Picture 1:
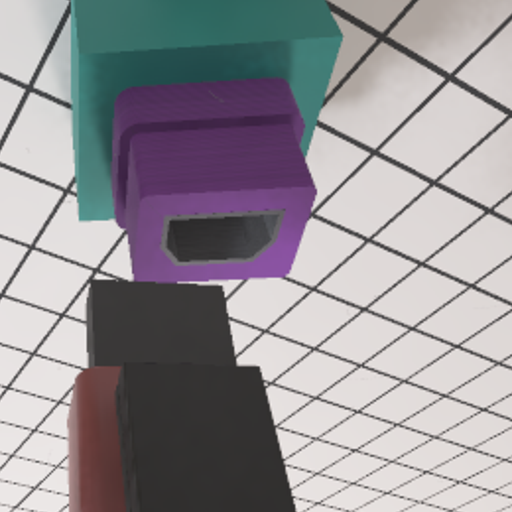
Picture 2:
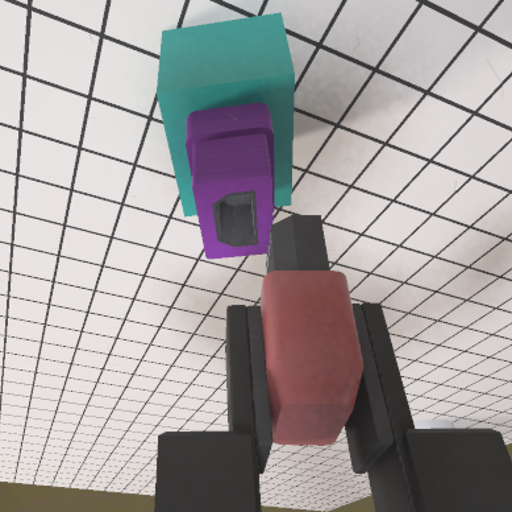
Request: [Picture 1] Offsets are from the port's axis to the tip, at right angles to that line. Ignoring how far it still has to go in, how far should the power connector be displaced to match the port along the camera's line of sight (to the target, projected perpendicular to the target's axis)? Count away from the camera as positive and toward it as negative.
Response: +15.9 mm
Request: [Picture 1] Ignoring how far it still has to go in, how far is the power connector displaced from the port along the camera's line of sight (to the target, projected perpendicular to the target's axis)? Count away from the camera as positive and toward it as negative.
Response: -15.9 mm
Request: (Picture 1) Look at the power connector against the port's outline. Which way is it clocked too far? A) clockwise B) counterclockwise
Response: A
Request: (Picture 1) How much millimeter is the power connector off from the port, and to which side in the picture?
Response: 12.5 mm to the left
